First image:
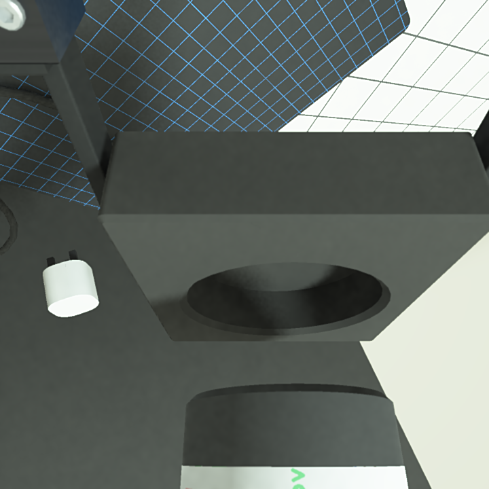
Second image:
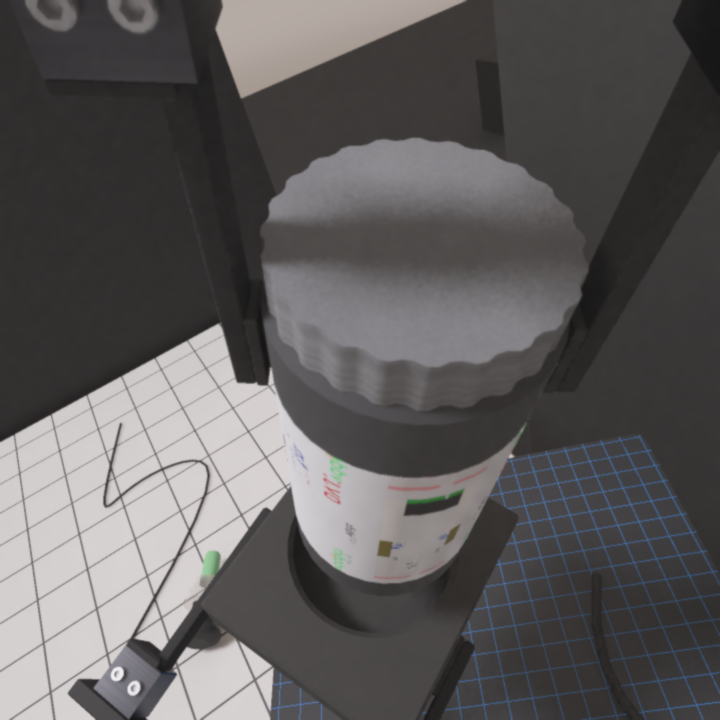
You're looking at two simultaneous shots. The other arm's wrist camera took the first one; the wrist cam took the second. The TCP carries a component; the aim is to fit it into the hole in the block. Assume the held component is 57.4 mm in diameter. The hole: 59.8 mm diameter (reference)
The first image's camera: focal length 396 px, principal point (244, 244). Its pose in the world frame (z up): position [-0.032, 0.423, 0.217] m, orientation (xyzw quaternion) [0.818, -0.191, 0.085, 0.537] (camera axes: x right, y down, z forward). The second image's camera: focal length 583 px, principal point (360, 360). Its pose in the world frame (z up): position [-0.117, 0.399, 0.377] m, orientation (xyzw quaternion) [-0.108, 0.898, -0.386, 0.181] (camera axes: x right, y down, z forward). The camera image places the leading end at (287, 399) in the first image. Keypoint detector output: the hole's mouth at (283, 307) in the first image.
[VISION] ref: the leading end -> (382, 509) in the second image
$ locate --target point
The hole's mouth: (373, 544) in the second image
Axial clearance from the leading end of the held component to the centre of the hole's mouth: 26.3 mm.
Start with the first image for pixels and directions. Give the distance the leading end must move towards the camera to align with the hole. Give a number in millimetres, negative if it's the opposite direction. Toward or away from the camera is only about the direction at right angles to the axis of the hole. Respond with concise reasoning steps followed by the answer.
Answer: The first image: leading end at (287, 399), hole at (283, 307)
The second image: leading end at (382, 509), hole at (373, 544)
Let g be the gap along the axis, d the offset away from the first image's camera, and s the offset to the right in the first image
s ≈ -0.1 mm
In the first image it looks 26.1 mm out along the axis: 0.94 g + 0.33 d = 26.1
In the second image it looks 11.8 mm out along the axis: 0.31 g + 0.9 d + 0.3 s = 11.8
Solving: g = 26.3 mm, d = 4.1 mm
=> 4.1
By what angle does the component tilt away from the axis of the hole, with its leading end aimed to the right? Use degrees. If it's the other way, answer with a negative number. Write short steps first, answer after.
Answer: Leading end at (287, 399)
20 mm back along its center line: (290, 480)
If it were straight, that would be at (291, 480)
The difference has a component of 0.1 px to the left
At about 3.82 px/mm, that's 0.1 / 3.82 = 0.0 mm
Its back end leans asin(0.0 / 20) = 0° that way
=> 0
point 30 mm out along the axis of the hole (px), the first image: (288, 411)
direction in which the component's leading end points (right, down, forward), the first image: [0.00, -0.88, 0.48]
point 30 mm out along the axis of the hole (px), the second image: (377, 515)
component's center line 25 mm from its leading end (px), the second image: (386, 478)
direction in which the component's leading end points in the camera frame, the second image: [-0.03, 0.58, 0.81]
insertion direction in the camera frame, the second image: [-0.02, 0.58, 0.81]
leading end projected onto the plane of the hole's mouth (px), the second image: (378, 535)
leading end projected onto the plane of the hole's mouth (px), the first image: (282, 311)
